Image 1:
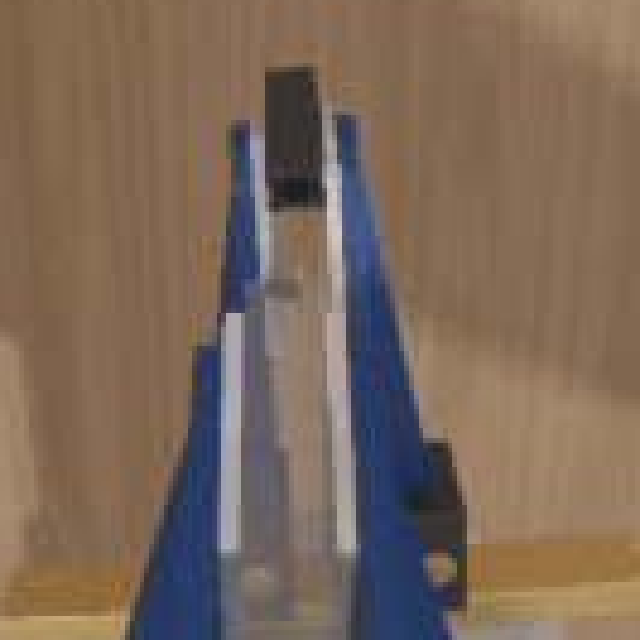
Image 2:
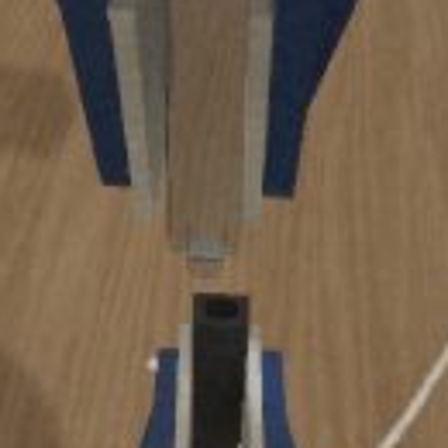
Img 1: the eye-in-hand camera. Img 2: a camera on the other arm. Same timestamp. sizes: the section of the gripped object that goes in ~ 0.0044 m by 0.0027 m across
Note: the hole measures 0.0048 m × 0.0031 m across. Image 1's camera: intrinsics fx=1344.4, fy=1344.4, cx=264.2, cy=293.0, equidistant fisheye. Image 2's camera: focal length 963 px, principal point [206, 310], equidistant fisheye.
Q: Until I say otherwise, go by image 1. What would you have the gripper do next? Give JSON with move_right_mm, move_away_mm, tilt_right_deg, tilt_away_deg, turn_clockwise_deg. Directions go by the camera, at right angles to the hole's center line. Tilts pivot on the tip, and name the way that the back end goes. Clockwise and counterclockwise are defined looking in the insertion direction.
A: {"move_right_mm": 2.0, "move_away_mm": -5.0, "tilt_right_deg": 0, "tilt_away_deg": 0, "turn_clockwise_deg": -4}

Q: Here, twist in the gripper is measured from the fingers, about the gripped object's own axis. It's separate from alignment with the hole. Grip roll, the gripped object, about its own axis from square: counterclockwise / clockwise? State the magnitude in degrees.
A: Can't tell exactly from this view: somewhere between 25° clockwise and 6° counterclockwise. I'd look again from closer, or from another side.

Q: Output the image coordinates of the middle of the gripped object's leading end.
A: [282, 274]

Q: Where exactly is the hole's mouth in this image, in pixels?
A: [296, 190]

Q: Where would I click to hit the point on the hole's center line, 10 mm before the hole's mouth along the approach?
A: [297, 224]

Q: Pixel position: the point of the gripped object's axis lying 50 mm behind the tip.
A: [287, 545]

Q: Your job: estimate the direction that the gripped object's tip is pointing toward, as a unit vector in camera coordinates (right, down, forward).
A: [0.00, -0.48, 0.88]

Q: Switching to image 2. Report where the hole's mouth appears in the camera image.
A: [221, 308]

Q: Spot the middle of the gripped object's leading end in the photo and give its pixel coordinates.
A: [205, 270]

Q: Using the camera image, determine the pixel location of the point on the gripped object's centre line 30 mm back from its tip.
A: [208, 62]

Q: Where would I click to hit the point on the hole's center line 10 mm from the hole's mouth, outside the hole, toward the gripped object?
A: [223, 256]

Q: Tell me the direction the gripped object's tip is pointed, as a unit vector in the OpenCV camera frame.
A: [-0.01, 0.64, 0.77]

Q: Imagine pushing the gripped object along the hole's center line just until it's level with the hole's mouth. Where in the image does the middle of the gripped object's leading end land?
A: [203, 337]

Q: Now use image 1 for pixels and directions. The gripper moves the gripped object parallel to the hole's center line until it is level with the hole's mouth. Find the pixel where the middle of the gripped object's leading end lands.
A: [281, 227]
